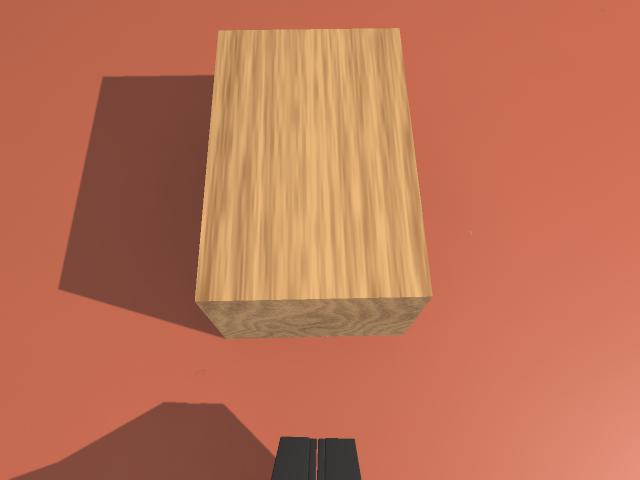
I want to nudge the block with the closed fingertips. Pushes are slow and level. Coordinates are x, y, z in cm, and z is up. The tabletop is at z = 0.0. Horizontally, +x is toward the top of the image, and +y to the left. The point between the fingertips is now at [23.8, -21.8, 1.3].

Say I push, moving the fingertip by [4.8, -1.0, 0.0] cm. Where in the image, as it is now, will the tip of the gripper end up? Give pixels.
[360, 235]

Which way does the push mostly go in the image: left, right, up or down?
up

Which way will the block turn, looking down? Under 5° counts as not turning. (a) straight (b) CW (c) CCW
c

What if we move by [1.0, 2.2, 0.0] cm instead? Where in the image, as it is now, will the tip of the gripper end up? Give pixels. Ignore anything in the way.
[204, 415]
